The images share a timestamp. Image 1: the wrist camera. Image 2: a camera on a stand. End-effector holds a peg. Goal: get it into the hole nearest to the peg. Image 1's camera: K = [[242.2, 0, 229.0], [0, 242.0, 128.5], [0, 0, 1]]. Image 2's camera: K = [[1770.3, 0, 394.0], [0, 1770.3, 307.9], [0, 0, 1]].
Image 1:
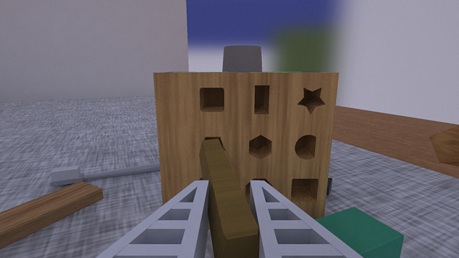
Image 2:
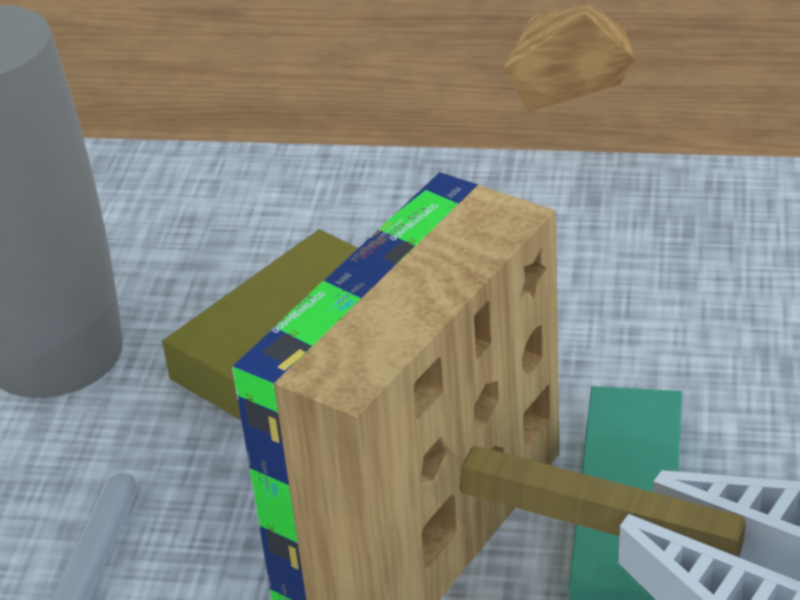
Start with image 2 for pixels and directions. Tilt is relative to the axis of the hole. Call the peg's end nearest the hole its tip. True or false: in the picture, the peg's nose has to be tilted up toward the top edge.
True

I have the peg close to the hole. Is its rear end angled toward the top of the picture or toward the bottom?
Top

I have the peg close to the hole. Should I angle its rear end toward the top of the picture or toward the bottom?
Bottom

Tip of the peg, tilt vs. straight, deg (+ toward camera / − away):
7°

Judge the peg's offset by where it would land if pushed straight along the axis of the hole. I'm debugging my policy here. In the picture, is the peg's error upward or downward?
Upward

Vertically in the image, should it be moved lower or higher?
Lower

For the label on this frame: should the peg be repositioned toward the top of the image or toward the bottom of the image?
Bottom

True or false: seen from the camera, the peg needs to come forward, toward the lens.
False

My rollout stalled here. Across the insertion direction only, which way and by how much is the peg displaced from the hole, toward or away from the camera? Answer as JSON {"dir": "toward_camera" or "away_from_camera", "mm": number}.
{"dir": "toward_camera", "mm": 2.1}

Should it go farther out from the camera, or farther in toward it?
Farther out from the camera, 2.1 mm.
